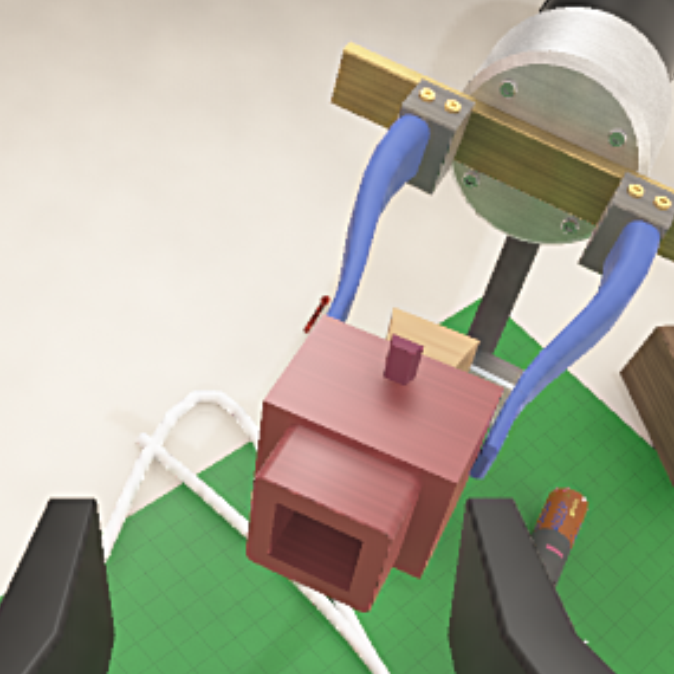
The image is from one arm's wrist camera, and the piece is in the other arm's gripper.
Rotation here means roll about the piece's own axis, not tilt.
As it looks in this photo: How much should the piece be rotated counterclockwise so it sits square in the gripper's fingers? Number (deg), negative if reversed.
-5

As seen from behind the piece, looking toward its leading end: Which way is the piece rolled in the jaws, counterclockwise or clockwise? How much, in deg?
clockwise, 5 deg

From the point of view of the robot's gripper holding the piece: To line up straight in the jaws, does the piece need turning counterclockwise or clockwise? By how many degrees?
counterclockwise, 5 deg
